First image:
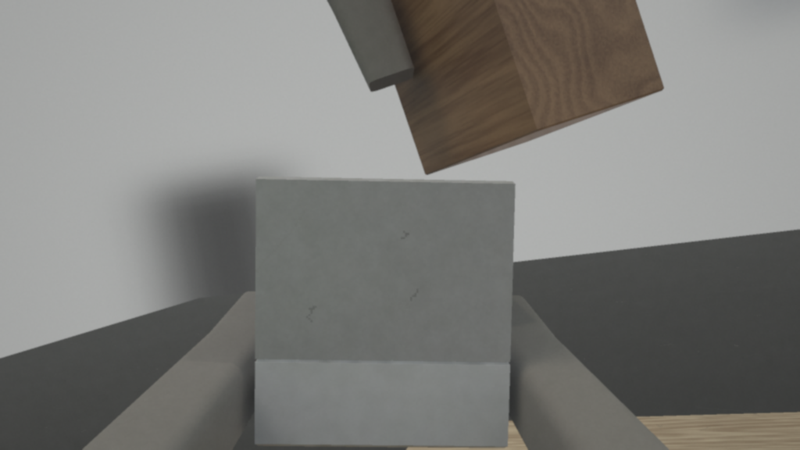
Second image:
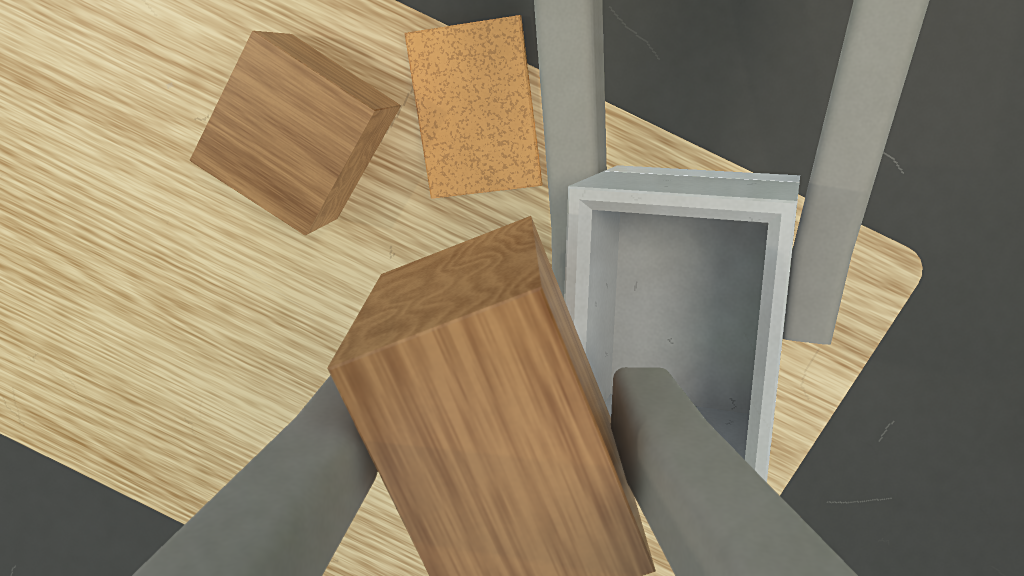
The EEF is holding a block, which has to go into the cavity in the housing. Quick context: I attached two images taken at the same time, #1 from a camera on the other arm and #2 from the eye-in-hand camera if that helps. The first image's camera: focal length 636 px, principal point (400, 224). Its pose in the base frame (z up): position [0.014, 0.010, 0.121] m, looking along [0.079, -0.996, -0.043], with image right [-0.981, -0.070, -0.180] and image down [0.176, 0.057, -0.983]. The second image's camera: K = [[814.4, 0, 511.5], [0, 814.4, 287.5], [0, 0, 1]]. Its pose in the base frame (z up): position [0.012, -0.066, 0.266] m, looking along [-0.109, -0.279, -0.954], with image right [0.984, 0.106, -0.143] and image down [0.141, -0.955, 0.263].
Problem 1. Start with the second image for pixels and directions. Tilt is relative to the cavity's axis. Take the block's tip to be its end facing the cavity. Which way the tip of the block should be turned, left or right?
It should be turned to the right.
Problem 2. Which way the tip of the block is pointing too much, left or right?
It points too much to the left.
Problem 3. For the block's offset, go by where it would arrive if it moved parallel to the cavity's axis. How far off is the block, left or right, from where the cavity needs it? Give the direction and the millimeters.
28.7 mm left
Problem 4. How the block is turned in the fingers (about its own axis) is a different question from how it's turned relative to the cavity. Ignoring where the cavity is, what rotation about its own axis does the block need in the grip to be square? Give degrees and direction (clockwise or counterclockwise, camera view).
22° clockwise
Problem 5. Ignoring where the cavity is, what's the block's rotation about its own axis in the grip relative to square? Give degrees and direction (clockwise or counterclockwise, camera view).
22° counterclockwise
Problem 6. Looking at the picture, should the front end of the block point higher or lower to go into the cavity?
lower
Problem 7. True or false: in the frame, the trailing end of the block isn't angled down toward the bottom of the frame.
False
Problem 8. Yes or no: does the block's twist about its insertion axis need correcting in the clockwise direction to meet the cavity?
Yes
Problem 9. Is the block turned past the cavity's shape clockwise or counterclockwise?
counterclockwise
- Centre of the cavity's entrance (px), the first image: (386, 180)
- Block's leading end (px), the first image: (531, 137)
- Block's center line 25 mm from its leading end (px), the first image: (491, 16)
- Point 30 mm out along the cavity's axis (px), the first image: (389, 22)
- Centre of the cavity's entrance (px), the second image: (666, 341)
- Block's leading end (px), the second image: (500, 350)
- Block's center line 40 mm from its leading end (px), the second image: (498, 453)
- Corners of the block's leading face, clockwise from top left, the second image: (381, 273), (530, 215), (613, 423), (473, 474)
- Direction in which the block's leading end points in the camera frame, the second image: [-0.01, -0.27, 0.96]
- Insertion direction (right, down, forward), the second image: [0.34, -0.23, 0.91]
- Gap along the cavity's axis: 0.91 cm
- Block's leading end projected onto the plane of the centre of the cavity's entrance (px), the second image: (517, 336)
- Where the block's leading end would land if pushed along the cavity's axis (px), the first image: (530, 183)
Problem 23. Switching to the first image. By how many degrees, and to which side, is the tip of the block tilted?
20° to the right
